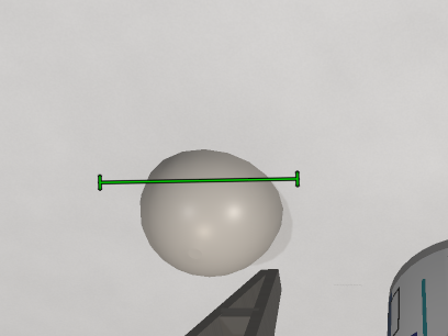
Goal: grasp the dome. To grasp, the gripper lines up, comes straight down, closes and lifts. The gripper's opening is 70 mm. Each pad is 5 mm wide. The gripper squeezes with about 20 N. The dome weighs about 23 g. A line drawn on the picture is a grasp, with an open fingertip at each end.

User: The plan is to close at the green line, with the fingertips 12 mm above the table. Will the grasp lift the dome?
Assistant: No
